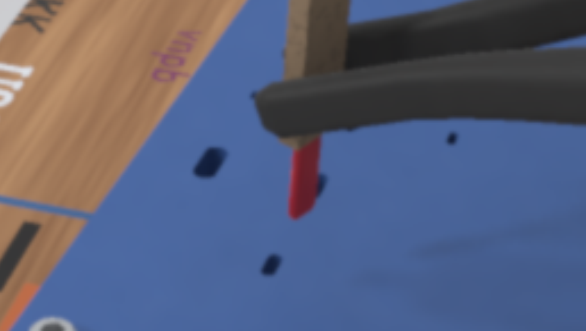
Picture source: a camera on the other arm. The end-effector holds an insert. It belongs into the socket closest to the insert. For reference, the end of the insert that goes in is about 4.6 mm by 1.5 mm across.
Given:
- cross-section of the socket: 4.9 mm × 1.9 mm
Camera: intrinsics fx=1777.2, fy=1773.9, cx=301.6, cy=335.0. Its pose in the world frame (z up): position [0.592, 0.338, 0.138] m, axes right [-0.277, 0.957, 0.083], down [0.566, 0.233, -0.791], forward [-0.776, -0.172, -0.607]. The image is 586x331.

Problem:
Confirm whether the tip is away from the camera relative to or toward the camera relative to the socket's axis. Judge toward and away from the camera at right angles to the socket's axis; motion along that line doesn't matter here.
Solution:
toward
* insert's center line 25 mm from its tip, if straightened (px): [319, 27]
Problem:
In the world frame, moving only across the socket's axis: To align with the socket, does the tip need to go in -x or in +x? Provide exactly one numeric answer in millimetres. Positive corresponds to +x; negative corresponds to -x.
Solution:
-1.5
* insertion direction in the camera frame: [-0.08, 0.79, 0.61]
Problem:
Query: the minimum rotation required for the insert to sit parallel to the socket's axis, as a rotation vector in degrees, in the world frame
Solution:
[0, -2, 0]
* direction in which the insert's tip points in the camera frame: [-0.07, 0.77, 0.64]
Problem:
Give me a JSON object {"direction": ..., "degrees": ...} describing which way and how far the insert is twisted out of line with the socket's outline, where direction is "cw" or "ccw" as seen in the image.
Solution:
{"direction": "cw", "degrees": 21}
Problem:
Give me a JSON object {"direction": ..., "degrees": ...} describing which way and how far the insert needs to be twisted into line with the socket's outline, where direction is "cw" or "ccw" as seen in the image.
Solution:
{"direction": "ccw", "degrees": 21}
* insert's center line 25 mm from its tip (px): [317, 31]
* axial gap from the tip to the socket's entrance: 9.9 mm
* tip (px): [301, 212]
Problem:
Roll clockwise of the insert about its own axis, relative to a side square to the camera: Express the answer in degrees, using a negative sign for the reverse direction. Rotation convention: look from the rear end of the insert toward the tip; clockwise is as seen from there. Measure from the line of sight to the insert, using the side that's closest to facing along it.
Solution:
34
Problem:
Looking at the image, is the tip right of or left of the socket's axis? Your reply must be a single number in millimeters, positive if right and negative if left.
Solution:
3.0
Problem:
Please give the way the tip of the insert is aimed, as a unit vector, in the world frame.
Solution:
[-0.04, 0.00, -1.00]
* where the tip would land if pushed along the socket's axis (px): [294, 277]
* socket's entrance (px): [271, 265]
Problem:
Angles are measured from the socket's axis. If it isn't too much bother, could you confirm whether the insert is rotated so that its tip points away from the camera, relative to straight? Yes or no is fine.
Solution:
Yes
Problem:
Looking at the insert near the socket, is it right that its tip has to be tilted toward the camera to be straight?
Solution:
Yes
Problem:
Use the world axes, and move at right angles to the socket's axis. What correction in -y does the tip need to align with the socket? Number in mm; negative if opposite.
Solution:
3.5
